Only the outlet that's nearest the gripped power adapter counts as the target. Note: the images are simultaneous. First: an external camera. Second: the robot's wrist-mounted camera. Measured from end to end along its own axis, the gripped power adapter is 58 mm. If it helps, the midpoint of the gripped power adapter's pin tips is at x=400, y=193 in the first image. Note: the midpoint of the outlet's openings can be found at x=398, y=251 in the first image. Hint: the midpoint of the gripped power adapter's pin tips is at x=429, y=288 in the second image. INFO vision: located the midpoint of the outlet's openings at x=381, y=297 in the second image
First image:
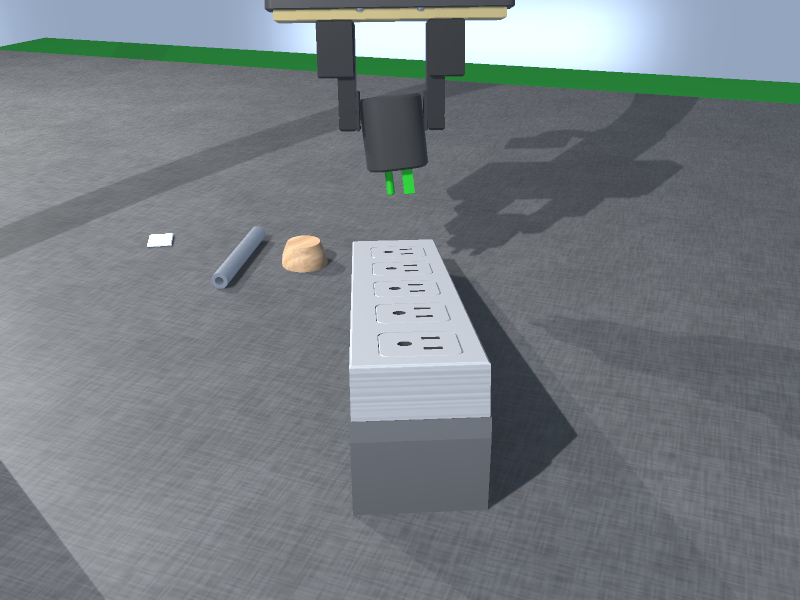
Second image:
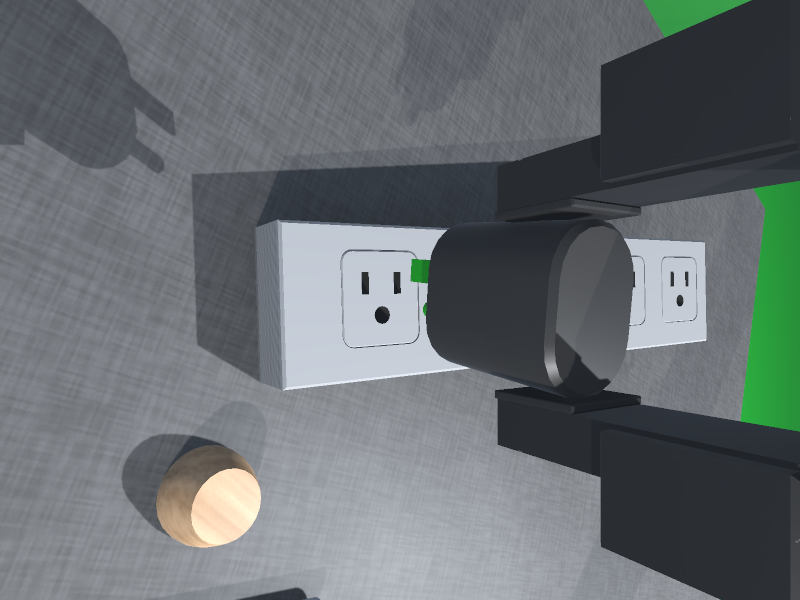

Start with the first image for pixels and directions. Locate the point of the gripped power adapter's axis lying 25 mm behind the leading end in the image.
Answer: x=396, y=151

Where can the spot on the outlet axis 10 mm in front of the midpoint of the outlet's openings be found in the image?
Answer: x=397, y=235

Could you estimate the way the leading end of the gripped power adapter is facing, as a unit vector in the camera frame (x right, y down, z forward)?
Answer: [0.12, 0.95, 0.28]

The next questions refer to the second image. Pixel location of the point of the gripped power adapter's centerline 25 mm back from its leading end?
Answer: x=487, y=296

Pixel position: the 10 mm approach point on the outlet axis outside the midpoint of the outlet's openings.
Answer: x=397, y=297

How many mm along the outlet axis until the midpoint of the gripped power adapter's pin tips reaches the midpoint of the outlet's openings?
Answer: 35 mm

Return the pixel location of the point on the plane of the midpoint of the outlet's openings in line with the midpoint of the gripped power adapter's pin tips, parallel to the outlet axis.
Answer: x=370, y=290

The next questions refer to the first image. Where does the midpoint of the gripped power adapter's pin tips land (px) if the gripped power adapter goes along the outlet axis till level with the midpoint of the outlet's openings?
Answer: x=401, y=250

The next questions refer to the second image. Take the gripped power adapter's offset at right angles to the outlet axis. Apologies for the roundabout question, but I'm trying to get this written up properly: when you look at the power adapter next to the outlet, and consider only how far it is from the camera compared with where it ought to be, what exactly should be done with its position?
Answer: Move it farther from the camera

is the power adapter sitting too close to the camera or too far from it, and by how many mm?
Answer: too close to the camera, 4 mm

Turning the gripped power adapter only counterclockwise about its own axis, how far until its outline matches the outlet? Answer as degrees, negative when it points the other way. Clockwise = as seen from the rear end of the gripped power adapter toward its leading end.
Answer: +2

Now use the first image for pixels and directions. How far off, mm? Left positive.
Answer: -2 mm

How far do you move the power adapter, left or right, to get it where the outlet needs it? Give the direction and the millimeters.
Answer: 2 mm left
